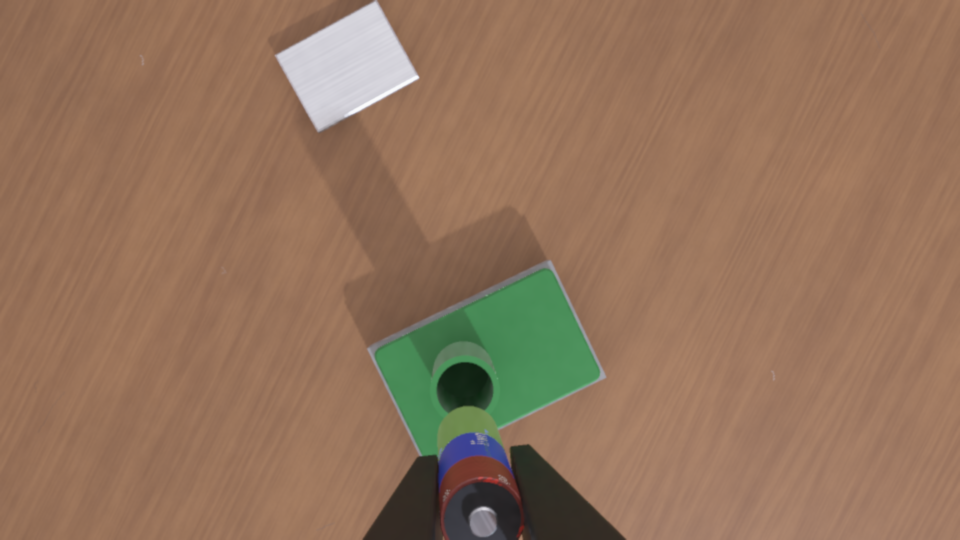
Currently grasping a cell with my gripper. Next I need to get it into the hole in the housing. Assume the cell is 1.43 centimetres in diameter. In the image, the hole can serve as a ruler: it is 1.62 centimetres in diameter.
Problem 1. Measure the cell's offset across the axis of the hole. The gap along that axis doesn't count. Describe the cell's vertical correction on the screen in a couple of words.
Move it up

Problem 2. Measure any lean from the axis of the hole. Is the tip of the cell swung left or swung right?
It's swung left.

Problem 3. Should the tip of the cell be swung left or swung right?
It should be swung right.

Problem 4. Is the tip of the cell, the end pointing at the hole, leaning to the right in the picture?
No
